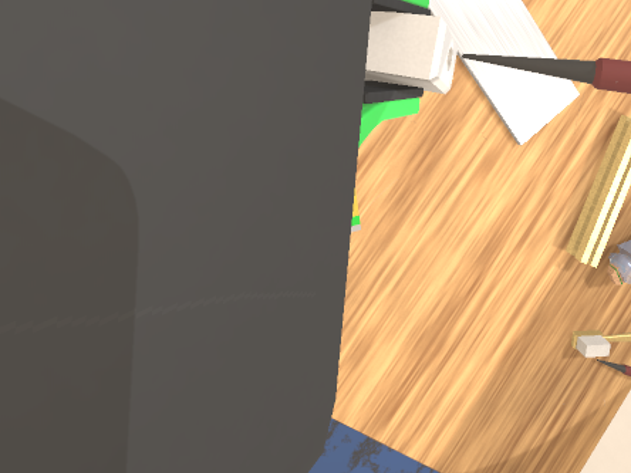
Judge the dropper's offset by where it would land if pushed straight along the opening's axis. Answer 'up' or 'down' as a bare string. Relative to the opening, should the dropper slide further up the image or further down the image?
down

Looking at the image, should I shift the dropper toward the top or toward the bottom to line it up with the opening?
Shift it toward the bottom of the image.
